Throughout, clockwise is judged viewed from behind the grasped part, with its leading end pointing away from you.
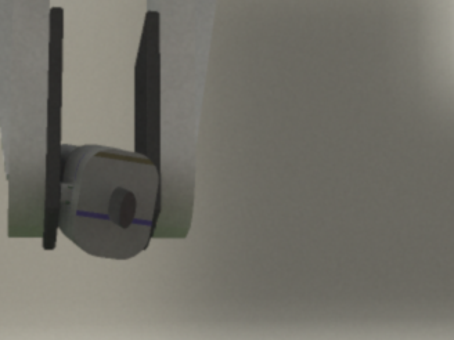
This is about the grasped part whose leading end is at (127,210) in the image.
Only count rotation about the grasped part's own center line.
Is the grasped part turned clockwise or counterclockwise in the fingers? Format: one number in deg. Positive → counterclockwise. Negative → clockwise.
8
